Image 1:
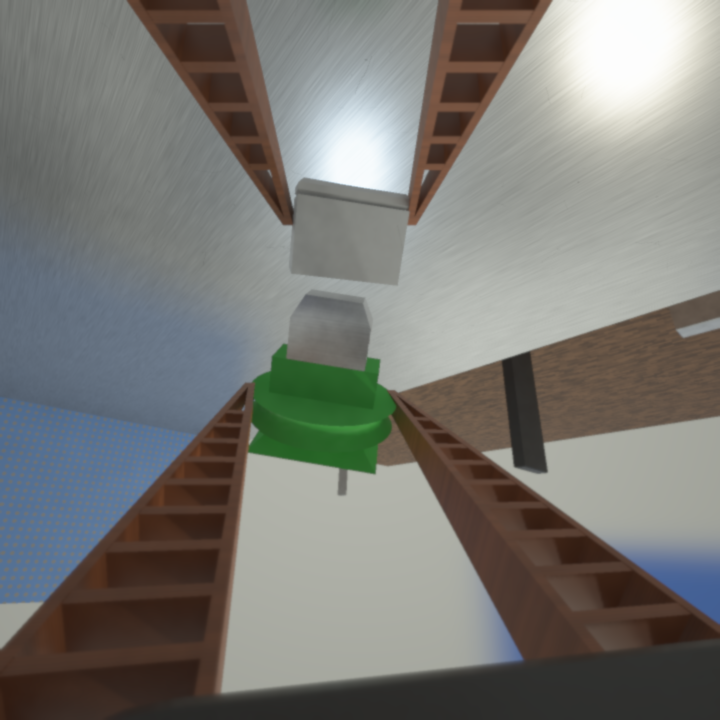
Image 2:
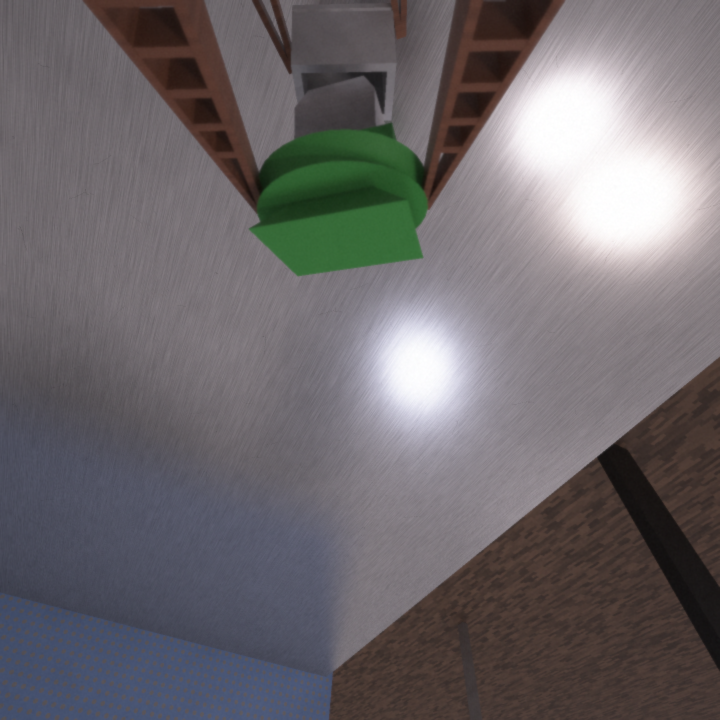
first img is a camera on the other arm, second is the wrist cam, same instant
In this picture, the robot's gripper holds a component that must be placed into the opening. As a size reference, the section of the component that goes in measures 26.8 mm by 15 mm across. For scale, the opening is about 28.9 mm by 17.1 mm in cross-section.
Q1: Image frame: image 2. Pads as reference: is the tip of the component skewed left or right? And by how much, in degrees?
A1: Right, 0.1°
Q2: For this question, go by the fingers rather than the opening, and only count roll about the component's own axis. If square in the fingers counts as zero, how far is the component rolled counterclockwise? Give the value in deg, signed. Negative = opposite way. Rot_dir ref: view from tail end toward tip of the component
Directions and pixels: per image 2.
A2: 15.5
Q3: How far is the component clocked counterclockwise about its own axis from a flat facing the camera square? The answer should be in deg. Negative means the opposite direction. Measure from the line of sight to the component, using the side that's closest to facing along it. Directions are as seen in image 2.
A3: 17.4
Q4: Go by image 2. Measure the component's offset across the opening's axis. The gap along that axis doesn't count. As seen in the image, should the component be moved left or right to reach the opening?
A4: Right
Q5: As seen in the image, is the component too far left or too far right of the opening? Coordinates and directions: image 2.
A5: Too far left
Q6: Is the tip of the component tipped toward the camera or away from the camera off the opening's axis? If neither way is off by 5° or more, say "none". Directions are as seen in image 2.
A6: none
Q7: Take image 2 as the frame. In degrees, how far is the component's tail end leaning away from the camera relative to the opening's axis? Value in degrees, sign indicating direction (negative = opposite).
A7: 2.4
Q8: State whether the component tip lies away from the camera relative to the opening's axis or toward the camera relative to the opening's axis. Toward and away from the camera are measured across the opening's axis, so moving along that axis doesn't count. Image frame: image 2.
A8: Toward
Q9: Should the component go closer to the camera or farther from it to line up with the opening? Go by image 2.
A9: Farther
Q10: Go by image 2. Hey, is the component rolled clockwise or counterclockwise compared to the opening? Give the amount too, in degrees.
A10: Counterclockwise, 15.5°
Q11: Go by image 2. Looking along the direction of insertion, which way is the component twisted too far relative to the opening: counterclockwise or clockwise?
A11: counterclockwise
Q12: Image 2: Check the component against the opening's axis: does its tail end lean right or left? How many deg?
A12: 0.0°
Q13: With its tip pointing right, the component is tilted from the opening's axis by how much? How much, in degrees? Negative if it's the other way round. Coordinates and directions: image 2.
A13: 0.0
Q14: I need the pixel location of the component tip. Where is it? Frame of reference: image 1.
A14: (336, 296)
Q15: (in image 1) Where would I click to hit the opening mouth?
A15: (340, 275)
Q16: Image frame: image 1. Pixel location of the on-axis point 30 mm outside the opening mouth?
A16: (330, 358)
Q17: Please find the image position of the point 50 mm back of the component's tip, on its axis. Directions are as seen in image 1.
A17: (320, 426)
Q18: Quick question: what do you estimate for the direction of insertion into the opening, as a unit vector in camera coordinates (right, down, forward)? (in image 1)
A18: [0.13, -0.95, -0.29]
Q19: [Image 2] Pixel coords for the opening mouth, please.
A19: (344, 94)
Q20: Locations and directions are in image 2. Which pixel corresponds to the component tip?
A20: (340, 96)
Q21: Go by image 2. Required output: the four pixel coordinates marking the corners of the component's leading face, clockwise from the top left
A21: (308, 90), (363, 75), (371, 102), (319, 114)
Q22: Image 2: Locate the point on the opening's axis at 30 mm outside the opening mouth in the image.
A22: (346, 165)
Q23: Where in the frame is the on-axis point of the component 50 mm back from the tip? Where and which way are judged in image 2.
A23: (342, 229)
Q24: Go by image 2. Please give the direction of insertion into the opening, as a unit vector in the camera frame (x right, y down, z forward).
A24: [-0.03, -0.97, 0.26]
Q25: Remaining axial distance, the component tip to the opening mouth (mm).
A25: 6.4 mm
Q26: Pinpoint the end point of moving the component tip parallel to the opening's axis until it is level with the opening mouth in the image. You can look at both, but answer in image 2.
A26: (340, 81)
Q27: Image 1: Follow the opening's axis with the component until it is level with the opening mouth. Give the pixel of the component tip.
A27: (338, 277)
